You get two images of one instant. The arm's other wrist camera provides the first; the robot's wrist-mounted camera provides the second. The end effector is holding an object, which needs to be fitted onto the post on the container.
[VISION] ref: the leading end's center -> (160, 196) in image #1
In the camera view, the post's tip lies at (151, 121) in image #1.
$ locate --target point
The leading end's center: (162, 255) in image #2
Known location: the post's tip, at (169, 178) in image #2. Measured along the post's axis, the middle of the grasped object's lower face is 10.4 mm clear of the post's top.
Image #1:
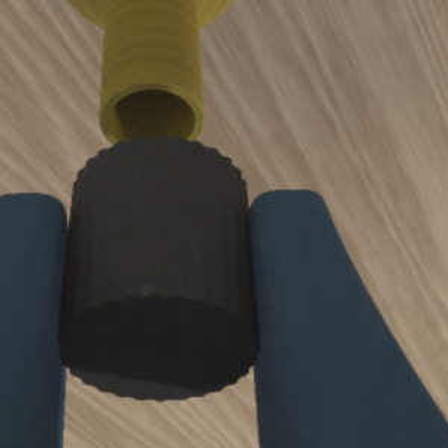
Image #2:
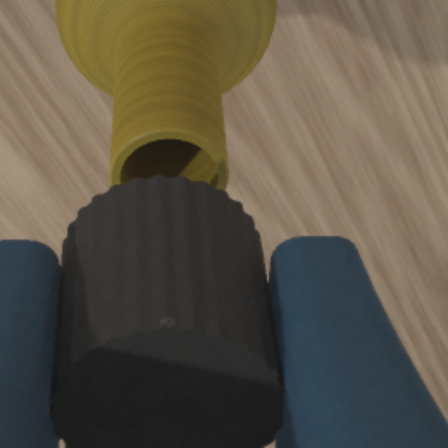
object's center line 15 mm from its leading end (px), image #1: (158, 331)
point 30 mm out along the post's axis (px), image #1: (153, 377)
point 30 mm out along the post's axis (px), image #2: (174, 445)
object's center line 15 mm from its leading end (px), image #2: (167, 390)
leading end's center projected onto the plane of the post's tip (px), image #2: (161, 178)
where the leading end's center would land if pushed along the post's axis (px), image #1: (158, 121)
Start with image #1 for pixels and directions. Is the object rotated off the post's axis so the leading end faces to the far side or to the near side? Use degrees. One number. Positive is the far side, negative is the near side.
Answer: -1
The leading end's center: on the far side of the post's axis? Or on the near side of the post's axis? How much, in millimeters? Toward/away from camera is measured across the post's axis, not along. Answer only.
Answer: 0.0 mm
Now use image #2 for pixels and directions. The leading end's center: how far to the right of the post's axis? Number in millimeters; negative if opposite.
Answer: -0.7
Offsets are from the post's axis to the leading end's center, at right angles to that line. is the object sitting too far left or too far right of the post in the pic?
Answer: too far left
